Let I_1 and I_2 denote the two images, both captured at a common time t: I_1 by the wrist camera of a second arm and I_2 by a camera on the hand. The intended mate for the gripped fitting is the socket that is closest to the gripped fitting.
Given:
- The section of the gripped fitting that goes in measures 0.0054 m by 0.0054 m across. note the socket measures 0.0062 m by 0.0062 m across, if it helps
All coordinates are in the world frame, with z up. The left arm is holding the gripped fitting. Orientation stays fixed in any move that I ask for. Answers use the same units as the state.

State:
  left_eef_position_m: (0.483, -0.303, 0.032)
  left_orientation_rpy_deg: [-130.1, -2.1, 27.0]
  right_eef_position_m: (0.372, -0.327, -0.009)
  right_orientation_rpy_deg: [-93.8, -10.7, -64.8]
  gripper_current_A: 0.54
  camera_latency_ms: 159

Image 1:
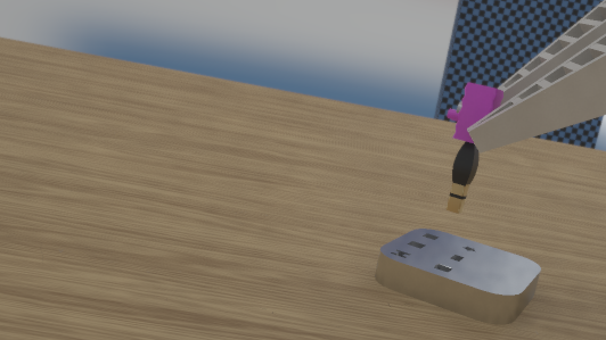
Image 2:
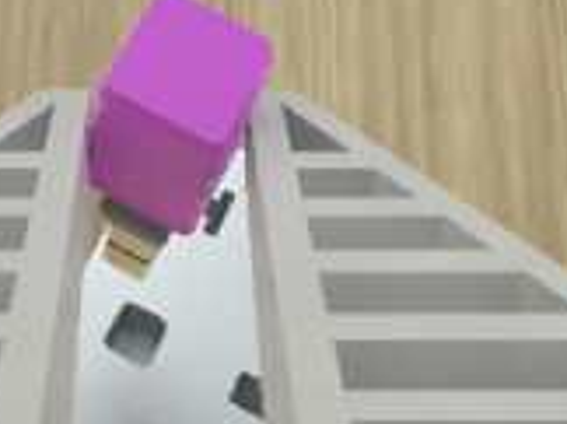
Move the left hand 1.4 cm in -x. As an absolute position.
(0.469, -0.303, 0.032)
